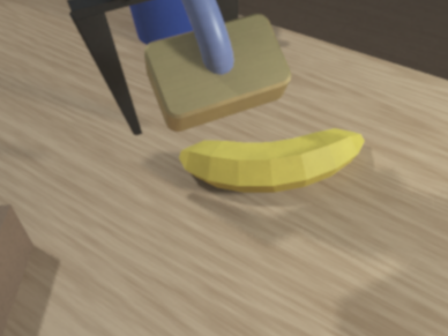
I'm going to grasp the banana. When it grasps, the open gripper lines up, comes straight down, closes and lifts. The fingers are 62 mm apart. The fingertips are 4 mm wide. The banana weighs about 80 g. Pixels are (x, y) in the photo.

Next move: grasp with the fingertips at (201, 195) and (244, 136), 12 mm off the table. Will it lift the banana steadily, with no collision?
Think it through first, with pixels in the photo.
Way in: clear.
The fingers overlap it by 17 mm from their tips.
Width at the pads: 32 mm
Once gripped, the pads press on it head-on.
Weight: about 80 g
Center of mass: (271, 161), 35 mm horizontally from the middle of where it's gripped
The pads can hold that.
Answer: Yes
